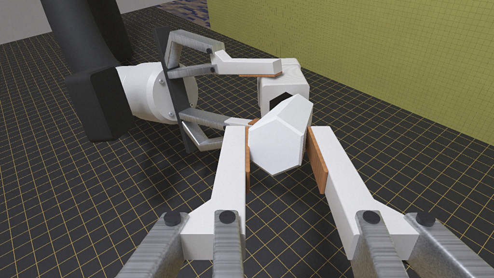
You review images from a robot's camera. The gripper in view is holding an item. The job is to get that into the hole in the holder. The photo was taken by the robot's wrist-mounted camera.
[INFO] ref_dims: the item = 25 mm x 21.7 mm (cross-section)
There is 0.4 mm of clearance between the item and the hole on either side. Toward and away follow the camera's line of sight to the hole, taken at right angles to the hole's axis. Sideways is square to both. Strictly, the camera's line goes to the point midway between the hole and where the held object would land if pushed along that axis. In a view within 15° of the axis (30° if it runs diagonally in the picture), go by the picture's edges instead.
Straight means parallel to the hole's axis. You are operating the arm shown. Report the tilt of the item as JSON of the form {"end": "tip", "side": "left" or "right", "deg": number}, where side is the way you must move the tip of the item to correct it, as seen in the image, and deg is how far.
{"end": "tip", "side": "left", "deg": 8.5}
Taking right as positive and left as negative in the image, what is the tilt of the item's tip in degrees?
8.5°
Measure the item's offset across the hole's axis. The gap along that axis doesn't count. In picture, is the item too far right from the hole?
Yes
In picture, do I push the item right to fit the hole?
No
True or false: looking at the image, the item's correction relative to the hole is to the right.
False
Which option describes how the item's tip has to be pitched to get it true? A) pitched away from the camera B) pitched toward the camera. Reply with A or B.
B
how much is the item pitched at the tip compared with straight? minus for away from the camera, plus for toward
-20.1°
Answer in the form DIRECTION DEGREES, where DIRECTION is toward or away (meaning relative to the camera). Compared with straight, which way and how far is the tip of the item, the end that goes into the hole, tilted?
away 20.1
